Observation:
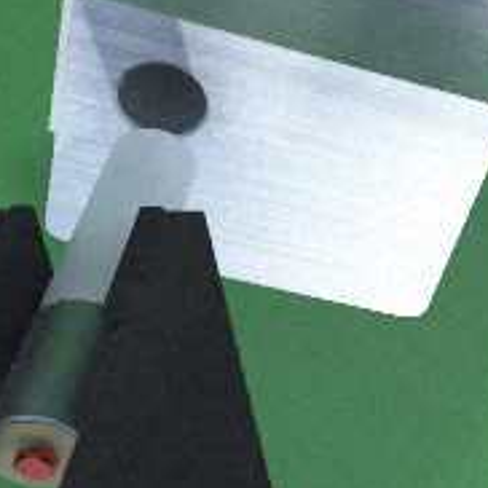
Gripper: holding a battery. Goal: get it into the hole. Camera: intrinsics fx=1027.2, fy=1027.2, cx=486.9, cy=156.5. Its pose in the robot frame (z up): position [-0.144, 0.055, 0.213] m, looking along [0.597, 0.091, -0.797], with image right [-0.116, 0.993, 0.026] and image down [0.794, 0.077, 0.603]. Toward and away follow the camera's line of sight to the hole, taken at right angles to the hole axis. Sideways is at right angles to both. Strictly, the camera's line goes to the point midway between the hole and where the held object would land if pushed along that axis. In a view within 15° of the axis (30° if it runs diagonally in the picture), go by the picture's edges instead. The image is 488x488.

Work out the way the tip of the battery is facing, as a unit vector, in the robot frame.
[0.01, 0.00, -1.00]

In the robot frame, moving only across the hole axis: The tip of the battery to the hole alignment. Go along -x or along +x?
-x

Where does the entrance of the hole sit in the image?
[161, 102]

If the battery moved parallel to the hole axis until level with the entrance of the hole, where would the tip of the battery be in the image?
[166, 130]

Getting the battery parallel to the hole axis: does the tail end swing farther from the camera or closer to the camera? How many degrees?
0 deg

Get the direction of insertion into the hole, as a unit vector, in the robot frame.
[0.00, 0.00, -1.00]

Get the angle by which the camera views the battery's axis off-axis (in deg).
40 deg

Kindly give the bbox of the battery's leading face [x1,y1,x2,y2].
[113, 127, 196, 192]

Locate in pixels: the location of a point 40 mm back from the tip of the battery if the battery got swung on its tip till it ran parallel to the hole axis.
[54, 422]

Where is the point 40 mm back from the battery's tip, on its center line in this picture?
[52, 421]

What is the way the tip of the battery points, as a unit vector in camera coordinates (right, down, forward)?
[-0.02, -0.60, 0.80]

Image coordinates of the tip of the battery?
[155, 161]

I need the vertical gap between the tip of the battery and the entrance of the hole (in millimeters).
6 mm

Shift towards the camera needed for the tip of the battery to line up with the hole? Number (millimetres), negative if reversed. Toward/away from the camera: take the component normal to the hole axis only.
4

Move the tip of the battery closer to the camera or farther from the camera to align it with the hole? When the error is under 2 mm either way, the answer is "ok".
Closer
